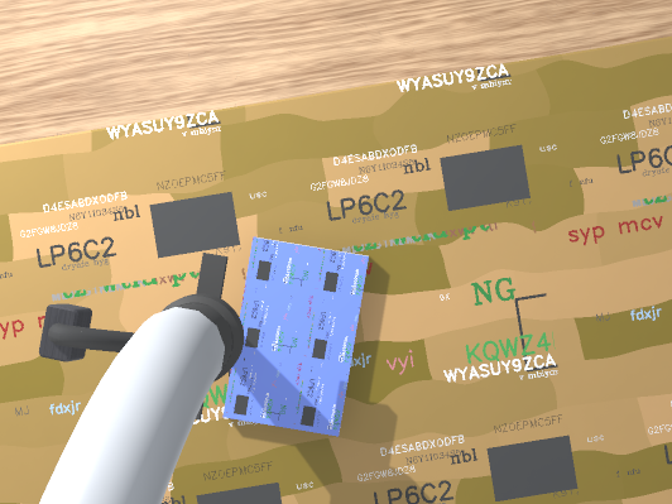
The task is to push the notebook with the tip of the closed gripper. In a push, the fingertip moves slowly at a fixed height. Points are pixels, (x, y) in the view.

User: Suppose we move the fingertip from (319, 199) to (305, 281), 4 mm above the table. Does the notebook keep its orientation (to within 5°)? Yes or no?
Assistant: Yes
